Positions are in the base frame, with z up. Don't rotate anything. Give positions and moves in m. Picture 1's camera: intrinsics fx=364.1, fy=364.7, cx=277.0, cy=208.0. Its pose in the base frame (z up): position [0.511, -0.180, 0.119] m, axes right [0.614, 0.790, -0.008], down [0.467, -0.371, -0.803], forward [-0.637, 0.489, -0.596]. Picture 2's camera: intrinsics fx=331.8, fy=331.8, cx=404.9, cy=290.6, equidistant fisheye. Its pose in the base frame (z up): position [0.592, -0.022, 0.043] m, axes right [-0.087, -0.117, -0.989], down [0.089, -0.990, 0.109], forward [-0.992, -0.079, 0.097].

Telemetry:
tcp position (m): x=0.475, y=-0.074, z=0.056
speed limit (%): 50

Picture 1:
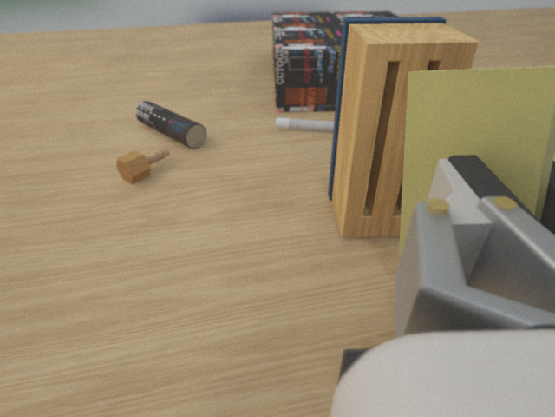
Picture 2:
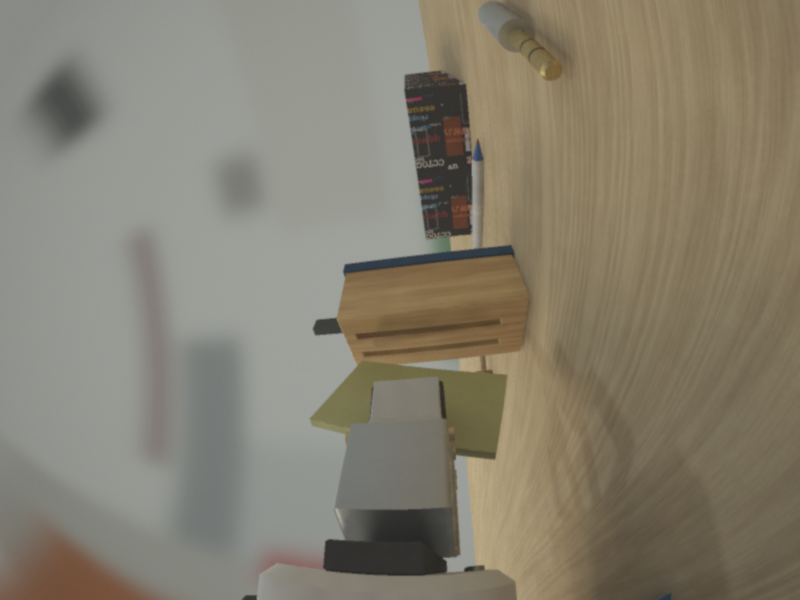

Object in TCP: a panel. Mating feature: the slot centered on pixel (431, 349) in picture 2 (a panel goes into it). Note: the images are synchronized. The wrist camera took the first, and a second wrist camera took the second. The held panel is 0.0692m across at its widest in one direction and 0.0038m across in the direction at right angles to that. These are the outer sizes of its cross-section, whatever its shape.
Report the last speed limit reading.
50%
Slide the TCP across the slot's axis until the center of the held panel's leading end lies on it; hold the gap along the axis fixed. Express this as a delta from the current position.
x=-0.003, y=-0.005, z=0.000
